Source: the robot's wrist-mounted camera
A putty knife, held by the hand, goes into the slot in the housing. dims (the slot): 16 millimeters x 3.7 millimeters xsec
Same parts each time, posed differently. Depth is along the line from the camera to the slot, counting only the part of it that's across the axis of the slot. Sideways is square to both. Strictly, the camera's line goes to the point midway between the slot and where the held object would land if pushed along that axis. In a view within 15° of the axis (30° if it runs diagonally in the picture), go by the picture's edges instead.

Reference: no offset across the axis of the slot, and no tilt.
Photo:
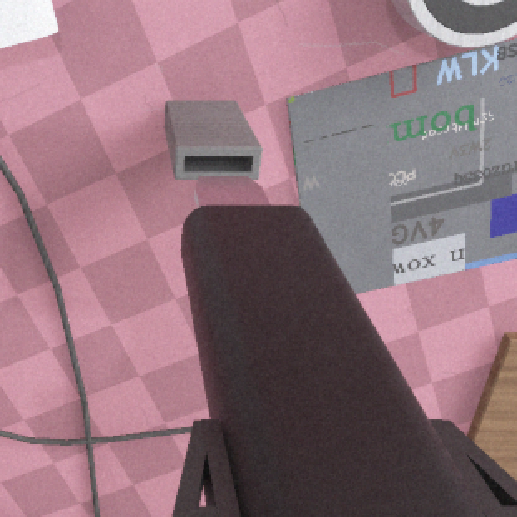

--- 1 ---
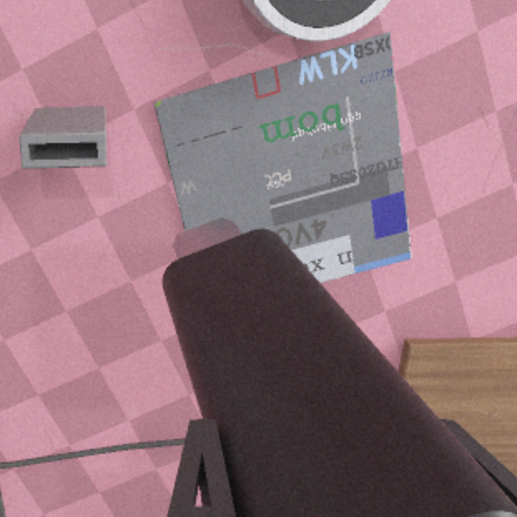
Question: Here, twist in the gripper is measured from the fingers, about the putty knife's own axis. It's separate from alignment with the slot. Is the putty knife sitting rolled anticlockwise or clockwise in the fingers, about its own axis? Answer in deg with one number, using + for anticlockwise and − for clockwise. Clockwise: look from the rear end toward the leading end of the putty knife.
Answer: 21
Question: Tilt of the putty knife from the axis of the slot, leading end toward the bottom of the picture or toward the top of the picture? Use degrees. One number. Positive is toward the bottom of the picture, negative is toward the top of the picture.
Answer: 1
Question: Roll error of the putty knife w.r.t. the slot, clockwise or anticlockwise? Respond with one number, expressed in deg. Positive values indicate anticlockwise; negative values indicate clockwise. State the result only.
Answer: 20

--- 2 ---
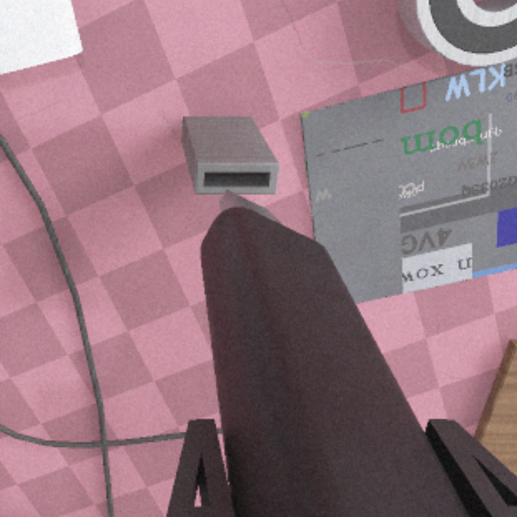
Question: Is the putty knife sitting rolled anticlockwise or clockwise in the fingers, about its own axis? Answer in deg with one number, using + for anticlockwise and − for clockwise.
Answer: -25
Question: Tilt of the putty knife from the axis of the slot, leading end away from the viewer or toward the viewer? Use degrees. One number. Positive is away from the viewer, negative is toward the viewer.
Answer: 4
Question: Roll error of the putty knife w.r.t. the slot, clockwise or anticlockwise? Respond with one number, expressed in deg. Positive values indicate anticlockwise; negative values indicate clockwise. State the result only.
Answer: -25

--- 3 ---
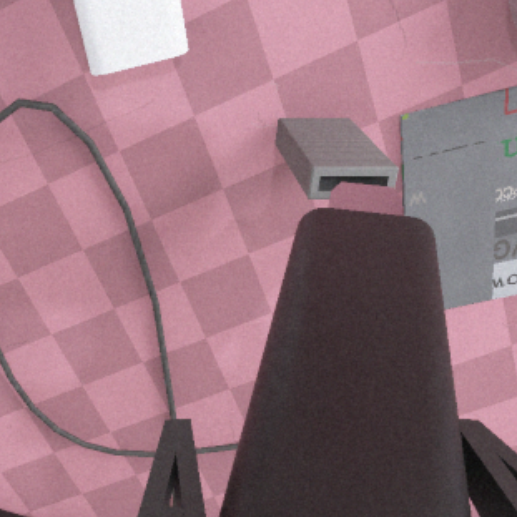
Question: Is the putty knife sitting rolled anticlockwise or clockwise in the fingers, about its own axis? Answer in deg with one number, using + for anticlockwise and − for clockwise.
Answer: 0
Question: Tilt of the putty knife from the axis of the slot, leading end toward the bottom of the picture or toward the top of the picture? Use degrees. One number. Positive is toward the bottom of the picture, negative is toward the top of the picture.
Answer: 0
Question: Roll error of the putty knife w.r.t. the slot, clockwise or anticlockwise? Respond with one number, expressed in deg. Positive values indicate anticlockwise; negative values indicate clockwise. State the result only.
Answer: 0
